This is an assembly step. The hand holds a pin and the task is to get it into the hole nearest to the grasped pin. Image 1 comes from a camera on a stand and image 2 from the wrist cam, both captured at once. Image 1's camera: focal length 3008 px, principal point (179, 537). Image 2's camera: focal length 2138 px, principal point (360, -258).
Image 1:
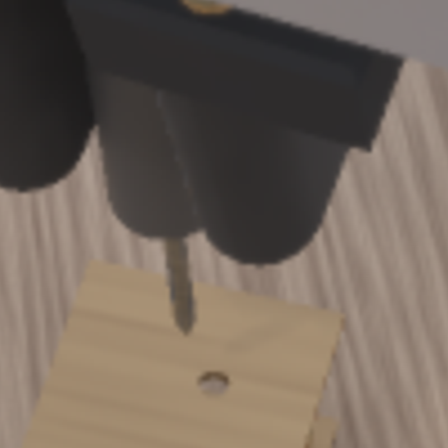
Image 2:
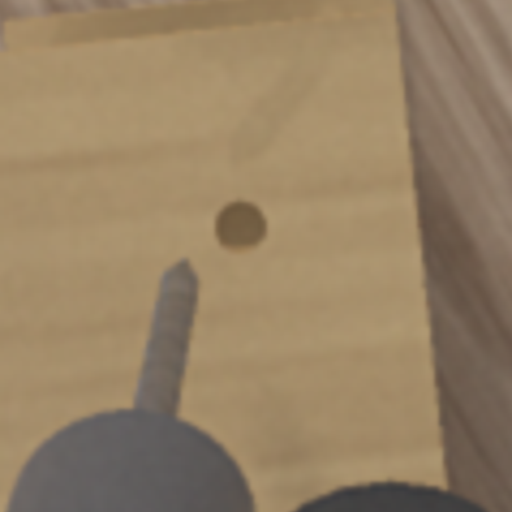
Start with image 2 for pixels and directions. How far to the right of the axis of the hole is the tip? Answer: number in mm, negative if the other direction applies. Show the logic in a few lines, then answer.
Tip at (184, 260), hole at (240, 227)
Gap along the axis ≈ 7.6 mm
Pushed straight in, it lands at (195, 232)
Its miss has a component of 45.2 px to the left
Scale that way ≈ 16.36 px/mm
Offset = 45.2 / 16.36 = 2.8 mm
=> -2.8
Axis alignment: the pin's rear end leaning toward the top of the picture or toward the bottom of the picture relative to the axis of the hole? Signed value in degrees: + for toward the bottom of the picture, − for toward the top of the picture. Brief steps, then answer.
Tip at (184, 260)
20 mm back along its center line: (152, 423)
If it were straight, that would be at (147, 355)
The difference has a component of 69.5 px toward the bottom of the picture
At about 20.82 px/mm, that's 69.5 / 20.82 = 3.3 mm
Its rear end leans asin(3.3 / 20) = 9° that way, so its tip points toward the top of the picture
=> 9
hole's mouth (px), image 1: (214, 383)
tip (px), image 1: (187, 334)
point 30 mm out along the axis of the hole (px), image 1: (213, 199)
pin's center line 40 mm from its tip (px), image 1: (159, 128)
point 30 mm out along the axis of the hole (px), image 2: (201, 363)
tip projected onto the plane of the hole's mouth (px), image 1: (187, 377)
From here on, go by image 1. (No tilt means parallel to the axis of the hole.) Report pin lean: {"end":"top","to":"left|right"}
{"end":"top","to":"left"}
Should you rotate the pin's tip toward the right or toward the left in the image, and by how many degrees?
Toward the left, 3°
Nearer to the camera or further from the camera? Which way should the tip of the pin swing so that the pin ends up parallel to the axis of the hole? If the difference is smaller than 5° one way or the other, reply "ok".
nearer
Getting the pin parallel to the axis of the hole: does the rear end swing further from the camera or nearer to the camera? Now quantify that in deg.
further, 9°
